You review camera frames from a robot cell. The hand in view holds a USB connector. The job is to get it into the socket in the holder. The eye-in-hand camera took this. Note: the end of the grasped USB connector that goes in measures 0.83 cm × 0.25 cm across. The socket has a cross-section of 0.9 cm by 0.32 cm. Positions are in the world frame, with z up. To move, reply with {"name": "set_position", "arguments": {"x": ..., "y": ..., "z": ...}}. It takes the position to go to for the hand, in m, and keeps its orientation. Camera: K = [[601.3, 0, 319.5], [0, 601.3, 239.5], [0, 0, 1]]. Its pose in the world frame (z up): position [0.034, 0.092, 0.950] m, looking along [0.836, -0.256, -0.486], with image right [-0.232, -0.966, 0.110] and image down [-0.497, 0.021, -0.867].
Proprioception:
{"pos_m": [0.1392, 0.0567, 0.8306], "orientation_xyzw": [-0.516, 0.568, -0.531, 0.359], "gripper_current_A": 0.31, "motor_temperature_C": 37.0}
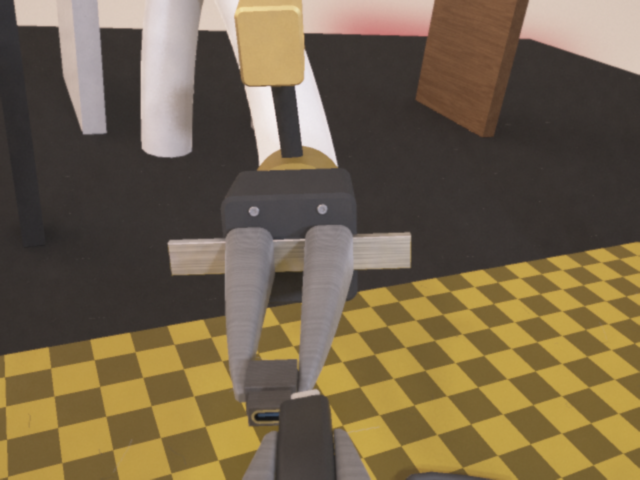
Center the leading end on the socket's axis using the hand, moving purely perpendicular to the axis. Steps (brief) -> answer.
Now at [0.1392, 0.0567, 0.8306]
Move by [0.0007, 0.0097, -0.0087]
x: 0.1392 + 0.0007 = 0.1399
y: 0.0567 + 0.0097 = 0.0664
z: 0.8306 - 0.0087 = 0.8219
=> {"name": "set_position", "arguments": {"x": 0.1399, "y": 0.0664, "z": 0.8219}}
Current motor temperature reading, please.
37.0 C
